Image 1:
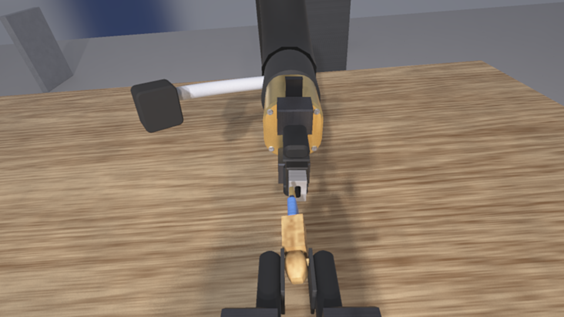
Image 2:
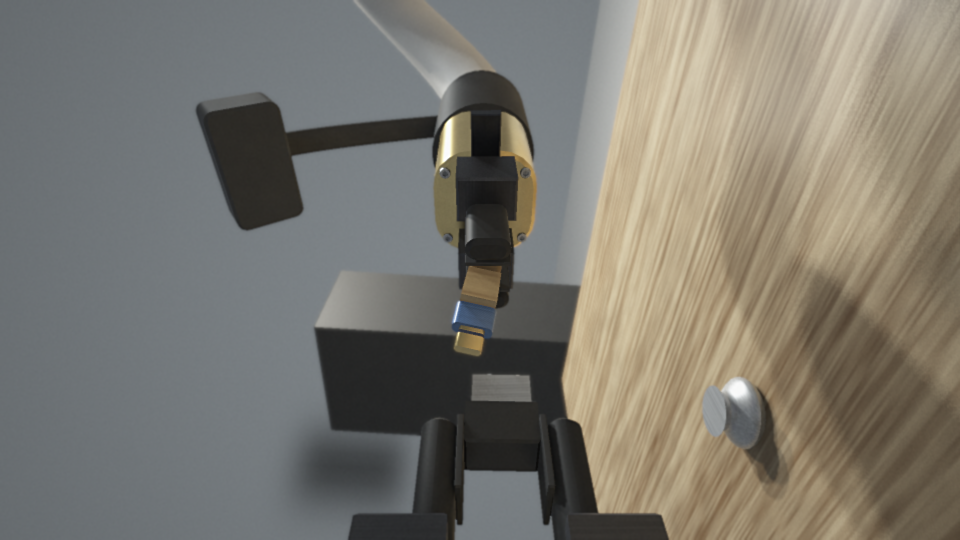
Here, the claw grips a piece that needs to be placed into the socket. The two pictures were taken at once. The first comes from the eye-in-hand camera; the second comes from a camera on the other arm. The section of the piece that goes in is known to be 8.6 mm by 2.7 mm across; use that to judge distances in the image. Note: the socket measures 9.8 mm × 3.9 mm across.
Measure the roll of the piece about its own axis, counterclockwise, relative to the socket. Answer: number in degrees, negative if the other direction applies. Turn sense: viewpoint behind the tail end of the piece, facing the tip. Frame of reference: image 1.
10.0

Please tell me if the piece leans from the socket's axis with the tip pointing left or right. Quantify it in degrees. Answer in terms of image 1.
left, 0.1 deg

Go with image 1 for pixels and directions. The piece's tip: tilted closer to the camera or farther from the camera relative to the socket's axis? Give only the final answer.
closer

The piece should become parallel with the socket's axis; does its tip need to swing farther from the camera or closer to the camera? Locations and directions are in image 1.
farther

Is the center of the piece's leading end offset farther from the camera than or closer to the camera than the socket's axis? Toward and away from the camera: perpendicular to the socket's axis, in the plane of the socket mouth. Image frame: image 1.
closer

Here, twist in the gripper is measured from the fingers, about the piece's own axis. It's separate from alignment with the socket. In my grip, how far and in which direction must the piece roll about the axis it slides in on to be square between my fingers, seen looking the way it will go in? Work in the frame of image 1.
10.0° clockwise
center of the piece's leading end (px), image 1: (292, 191)
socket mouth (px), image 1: (297, 191)
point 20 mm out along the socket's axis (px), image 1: (299, 216)
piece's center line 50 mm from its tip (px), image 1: (296, 279)
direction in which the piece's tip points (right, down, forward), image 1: [-0.01, -0.67, 0.74]
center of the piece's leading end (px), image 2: (467, 350)
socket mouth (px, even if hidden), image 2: (500, 386)
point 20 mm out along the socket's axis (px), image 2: (499, 340)
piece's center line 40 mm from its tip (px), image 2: (483, 277)
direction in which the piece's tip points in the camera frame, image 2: [-0.13, 0.56, -0.82]
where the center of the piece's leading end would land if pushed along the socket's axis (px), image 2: (465, 376)
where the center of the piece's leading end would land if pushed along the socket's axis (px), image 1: (291, 178)
